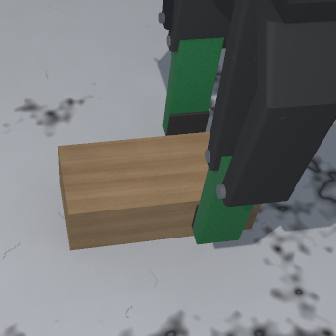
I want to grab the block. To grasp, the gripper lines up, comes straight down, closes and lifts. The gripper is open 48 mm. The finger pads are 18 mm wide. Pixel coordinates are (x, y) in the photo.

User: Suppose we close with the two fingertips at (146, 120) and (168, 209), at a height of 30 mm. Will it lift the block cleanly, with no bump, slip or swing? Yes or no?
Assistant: No
